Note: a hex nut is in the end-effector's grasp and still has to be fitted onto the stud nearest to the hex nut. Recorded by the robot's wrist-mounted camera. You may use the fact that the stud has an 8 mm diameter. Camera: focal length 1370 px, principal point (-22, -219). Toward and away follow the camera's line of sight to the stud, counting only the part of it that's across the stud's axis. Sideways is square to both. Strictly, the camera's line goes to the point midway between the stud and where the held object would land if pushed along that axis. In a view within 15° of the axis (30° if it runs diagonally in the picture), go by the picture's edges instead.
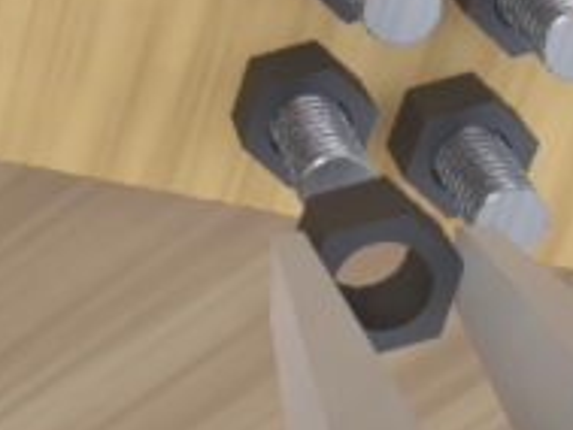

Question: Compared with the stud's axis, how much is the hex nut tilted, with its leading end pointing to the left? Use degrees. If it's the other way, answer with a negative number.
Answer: 2
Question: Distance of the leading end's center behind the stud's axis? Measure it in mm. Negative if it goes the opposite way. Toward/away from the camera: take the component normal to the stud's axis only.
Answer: 0.3
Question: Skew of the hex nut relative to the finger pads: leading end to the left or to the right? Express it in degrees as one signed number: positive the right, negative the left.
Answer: 0
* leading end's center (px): (361, 243)
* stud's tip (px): (338, 190)
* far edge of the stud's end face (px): (351, 220)
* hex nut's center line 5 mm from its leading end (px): (377, 275)
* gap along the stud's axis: 7.9 mm
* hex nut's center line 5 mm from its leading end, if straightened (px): (377, 278)
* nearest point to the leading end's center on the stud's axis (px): (361, 240)
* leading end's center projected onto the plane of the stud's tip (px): (337, 193)
